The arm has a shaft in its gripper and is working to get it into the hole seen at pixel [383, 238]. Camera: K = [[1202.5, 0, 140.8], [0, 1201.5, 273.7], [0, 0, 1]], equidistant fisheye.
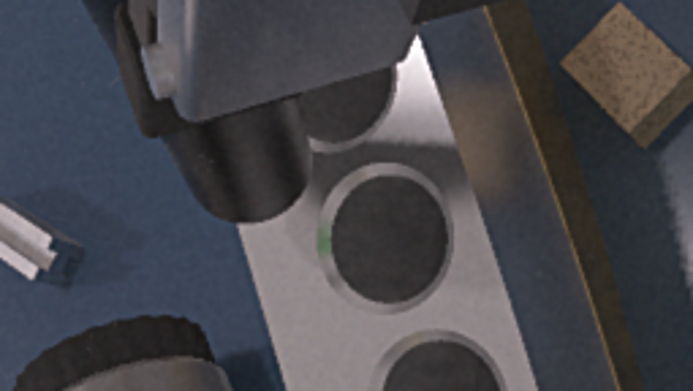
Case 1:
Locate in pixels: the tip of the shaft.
(248, 162)
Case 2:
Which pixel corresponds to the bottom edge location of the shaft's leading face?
(237, 223)
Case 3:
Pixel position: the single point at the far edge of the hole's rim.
(326, 230)
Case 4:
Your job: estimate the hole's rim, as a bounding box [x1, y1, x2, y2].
[326, 173, 443, 303]
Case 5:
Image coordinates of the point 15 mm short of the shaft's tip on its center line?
(236, 132)
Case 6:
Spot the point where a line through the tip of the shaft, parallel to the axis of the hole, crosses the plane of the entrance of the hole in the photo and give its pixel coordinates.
(296, 170)
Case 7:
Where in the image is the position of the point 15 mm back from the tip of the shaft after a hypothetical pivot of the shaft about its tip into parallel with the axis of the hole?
(201, 155)
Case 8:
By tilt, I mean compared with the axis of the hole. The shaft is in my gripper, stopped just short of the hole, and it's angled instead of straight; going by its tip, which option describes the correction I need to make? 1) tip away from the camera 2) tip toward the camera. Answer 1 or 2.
2
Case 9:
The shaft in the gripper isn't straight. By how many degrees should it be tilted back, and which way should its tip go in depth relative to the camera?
21°, tip toward the camera
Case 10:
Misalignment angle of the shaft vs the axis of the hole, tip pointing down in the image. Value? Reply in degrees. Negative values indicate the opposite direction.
17
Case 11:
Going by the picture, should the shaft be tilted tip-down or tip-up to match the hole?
tip-up
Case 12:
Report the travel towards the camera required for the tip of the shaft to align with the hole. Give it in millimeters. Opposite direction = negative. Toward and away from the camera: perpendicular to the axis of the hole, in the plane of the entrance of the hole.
20
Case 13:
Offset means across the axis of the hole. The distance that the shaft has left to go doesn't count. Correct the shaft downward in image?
Yes
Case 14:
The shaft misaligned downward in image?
No
